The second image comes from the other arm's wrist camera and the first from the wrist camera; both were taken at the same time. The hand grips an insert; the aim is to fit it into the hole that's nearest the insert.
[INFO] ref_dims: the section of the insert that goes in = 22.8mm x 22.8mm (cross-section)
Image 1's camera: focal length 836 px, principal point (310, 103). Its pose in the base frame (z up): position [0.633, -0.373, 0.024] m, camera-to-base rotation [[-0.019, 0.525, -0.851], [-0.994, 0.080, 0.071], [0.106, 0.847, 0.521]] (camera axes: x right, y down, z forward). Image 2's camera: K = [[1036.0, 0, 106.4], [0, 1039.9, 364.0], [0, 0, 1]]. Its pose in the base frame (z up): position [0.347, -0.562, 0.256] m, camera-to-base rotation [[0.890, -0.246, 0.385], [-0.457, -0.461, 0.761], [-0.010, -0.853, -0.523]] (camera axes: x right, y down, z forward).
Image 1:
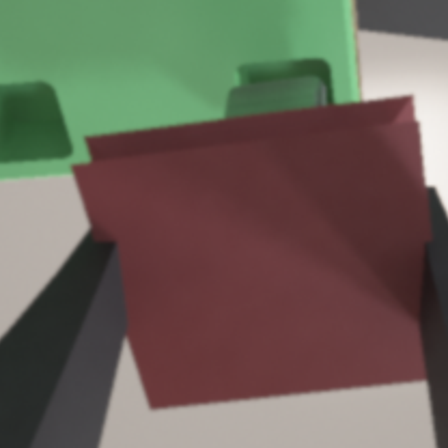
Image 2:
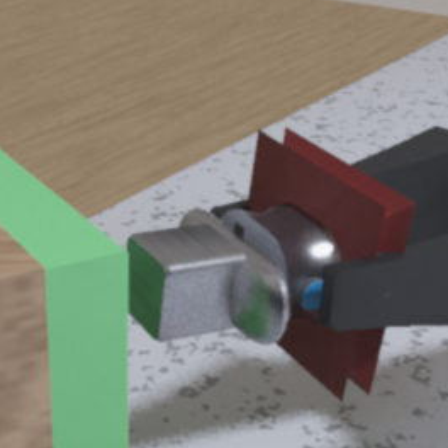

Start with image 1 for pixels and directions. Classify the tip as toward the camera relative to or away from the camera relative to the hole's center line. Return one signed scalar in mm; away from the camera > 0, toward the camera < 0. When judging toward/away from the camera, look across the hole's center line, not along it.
-2.8
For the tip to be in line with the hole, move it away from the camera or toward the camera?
away
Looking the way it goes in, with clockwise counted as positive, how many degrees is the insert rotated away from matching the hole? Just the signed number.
-2
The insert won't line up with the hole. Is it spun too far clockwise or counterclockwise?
It's spun 2° too far counterclockwise.
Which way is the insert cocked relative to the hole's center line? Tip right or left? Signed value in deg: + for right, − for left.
-1
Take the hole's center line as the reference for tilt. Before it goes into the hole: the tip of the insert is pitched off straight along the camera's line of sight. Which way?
Away from the lens
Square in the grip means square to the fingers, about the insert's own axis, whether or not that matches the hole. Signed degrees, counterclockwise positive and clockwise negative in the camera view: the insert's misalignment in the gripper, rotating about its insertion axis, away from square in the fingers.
8°
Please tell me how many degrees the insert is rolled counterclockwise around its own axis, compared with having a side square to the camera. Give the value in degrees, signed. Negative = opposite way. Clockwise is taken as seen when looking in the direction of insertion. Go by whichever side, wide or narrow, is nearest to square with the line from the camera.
12
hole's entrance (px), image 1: (287, 102)
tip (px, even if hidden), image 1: (281, 121)
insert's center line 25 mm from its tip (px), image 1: (278, 177)
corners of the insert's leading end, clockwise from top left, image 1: (228, 87), (319, 75), (331, 153), (245, 164)
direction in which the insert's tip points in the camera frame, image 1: [0.00, -0.46, 0.89]
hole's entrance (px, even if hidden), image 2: (97, 289)
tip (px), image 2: (142, 288)
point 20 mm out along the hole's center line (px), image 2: (165, 273)
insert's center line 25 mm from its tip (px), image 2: (224, 274)
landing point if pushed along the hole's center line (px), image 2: (96, 299)
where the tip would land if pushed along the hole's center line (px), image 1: (284, 92)
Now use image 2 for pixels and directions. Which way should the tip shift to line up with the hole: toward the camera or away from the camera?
toward
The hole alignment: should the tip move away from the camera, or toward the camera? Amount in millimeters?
1.8 mm toward
